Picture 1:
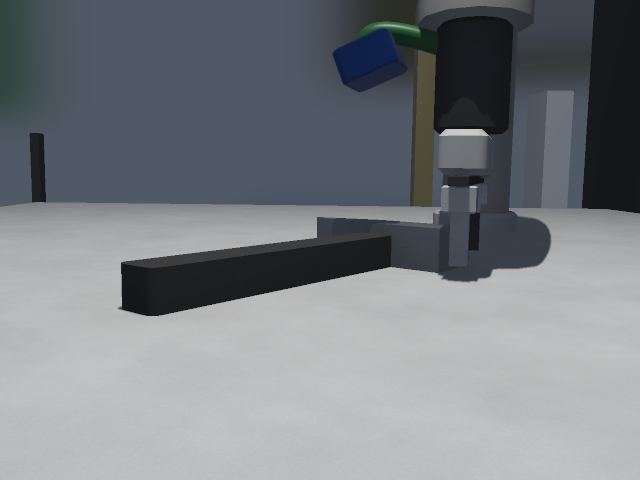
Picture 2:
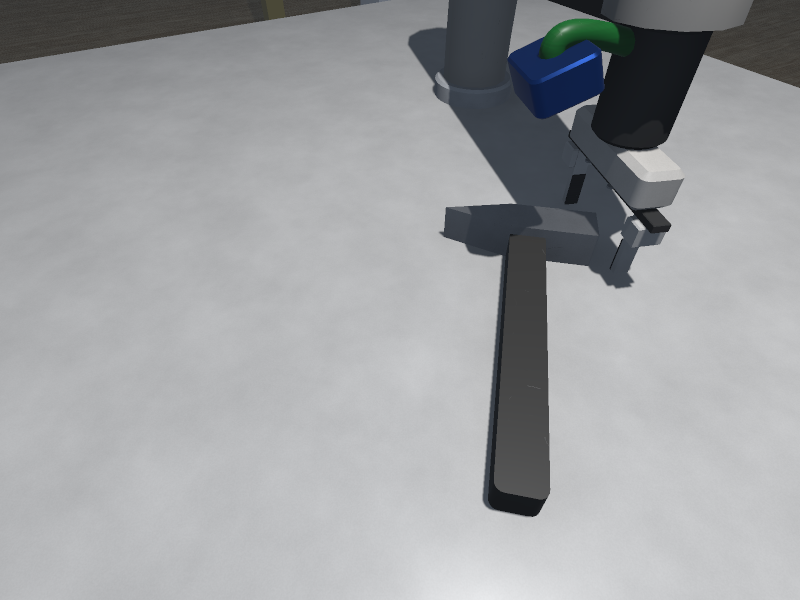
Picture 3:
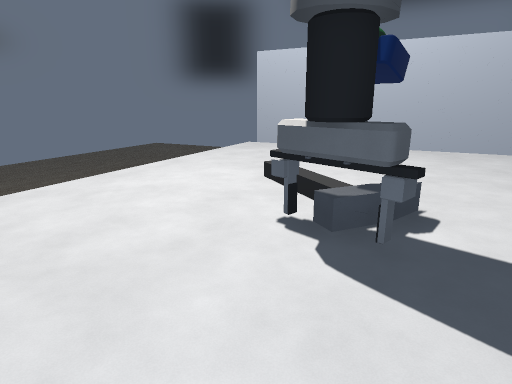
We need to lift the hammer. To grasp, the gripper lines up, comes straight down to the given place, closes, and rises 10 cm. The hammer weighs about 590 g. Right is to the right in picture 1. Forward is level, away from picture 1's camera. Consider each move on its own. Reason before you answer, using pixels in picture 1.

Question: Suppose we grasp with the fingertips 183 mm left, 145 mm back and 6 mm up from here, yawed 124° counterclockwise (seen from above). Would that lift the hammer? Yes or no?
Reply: Open fingertips: (18, 288) and (212, 282)
Their height above the table: 13 mm
Way in: clear.
The fingers overlap it by 8 mm from their tips.
They only catch its edge, so the first finger pushes it aside.
Answer: No

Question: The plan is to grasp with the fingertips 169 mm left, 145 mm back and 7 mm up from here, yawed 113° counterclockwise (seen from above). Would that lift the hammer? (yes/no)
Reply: Open fingertips: (56, 283) and (245, 283)
Their height above the table: 14 mm
Way in: clear.
The fingers overlap it by 7 mm from their tips.
They only catch its edge, so the first finger pushes it aside.
Answer: no
